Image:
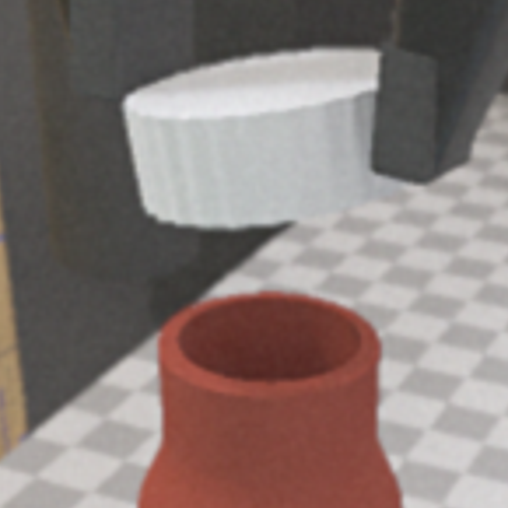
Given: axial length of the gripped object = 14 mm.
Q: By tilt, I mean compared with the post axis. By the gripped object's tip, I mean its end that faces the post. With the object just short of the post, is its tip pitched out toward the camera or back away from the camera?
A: Out toward the camera
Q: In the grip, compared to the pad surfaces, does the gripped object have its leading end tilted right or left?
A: Right
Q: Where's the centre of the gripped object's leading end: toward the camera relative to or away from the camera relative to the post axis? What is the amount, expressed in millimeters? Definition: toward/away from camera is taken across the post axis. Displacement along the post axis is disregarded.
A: 0.0 mm
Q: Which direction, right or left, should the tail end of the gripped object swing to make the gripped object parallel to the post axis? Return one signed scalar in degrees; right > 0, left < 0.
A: +9
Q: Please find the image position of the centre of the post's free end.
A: (269, 337)
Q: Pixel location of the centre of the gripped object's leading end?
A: (285, 182)
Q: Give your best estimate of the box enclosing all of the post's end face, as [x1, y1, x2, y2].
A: [162, 291, 377, 390]
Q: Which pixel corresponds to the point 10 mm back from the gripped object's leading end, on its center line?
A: (273, 108)
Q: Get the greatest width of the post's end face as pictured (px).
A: 215
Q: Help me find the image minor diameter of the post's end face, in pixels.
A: 99
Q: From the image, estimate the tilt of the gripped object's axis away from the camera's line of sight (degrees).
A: 76
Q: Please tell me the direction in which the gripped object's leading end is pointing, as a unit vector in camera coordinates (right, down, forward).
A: [0.12, 0.89, 0.44]
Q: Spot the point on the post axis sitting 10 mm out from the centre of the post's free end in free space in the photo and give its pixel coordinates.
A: (269, 274)
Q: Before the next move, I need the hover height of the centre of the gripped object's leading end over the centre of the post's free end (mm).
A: 23.8
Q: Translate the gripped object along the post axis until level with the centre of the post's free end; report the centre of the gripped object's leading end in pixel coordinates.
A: (285, 337)
